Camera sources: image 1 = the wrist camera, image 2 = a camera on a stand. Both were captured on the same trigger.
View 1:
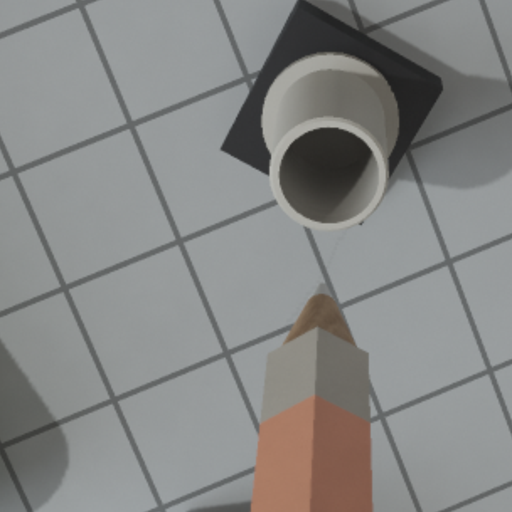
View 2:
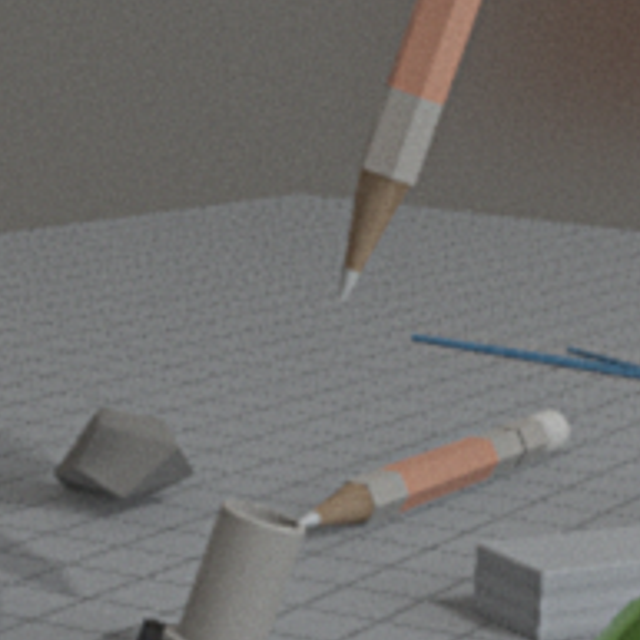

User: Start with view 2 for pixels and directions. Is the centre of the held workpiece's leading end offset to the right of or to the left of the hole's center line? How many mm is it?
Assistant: 0.0 mm

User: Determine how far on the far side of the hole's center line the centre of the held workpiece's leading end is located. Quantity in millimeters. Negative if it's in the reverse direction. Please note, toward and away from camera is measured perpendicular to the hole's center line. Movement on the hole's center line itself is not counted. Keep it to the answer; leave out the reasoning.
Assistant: -0.6

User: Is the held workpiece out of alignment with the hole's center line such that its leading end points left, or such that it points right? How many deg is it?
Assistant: 0°

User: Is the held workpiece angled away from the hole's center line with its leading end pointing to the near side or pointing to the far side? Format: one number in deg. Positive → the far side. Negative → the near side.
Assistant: 0
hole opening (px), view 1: (329, 175)
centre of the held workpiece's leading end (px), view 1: (322, 287)
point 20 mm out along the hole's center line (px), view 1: (327, 229)
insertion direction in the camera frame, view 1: [-0.01, -0.45, 0.89]
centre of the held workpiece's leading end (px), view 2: (340, 301)
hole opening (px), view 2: (264, 514)
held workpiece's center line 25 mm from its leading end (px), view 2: (389, 165)
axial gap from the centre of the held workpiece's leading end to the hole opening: 39.5 mm
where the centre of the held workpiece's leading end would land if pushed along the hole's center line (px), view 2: (264, 515)
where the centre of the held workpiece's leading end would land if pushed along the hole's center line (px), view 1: (325, 172)
